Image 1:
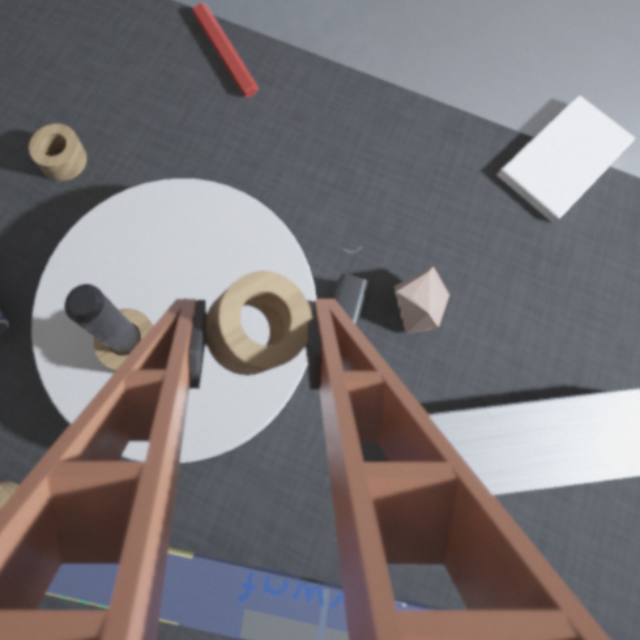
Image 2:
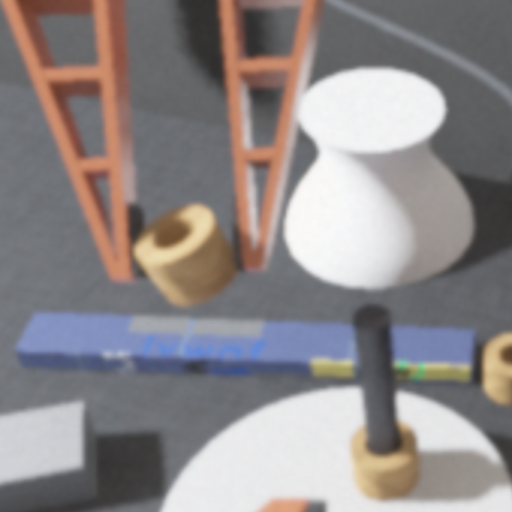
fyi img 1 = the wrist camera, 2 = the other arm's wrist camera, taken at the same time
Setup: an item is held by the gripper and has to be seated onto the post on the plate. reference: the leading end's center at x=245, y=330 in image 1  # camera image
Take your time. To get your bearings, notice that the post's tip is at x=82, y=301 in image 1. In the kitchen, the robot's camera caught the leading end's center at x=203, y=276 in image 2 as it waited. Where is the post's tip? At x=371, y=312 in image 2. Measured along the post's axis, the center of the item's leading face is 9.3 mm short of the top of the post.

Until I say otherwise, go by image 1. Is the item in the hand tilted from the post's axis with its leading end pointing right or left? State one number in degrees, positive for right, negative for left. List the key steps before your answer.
Leading end at x=245, y=330
10 mm back along its center line: x=259, y=322
If it were straight, that would be at x=245, y=321
The difference has a component of 14.0 px right
At about 4.81 px/mm, that's 14.0 / 4.81 = 2.9 mm
Its tail end leans asin(2.9 / 10) = 17° that way, so its leading end points left
So: -17

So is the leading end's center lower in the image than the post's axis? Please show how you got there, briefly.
Leading end at x=245, y=330, post at x=82, y=301
Gap along the axis ≈ 9.3 mm
Pushed straight on, it lands at x=246, y=337
Its miss has a component of 35.8 px down in the image
Scale that way ≈ 4.23 px/mm
Offset = 35.8 / 4.23 = 8.5 mm
So: yes
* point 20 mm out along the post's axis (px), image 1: x=58, y=279
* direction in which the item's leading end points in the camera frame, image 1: [-0.31, 0.39, 0.87]
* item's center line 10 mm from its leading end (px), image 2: x=183, y=248
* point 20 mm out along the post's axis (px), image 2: x=365, y=253
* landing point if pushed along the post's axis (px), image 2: x=209, y=304

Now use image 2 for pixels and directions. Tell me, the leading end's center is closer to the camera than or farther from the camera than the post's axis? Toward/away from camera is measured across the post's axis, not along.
farther
